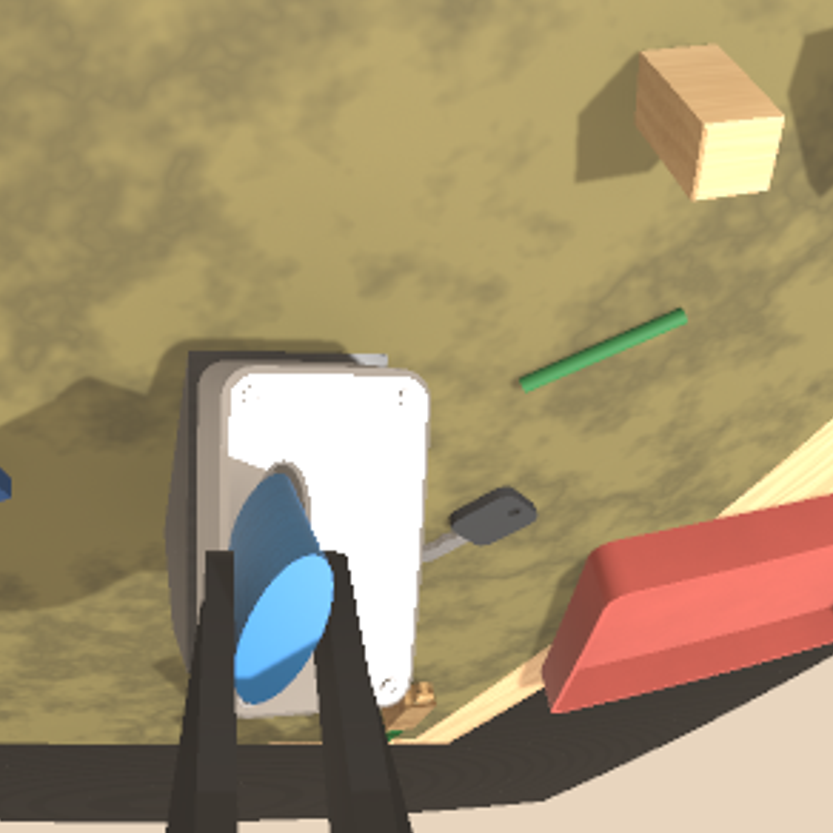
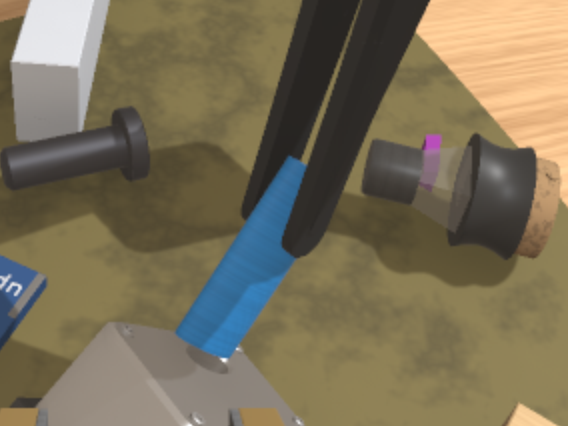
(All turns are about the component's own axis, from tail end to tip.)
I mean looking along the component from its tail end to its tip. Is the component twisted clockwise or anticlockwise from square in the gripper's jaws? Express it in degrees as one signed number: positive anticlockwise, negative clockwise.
-23.5
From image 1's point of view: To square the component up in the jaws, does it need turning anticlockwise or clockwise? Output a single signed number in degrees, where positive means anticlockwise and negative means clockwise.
23.5
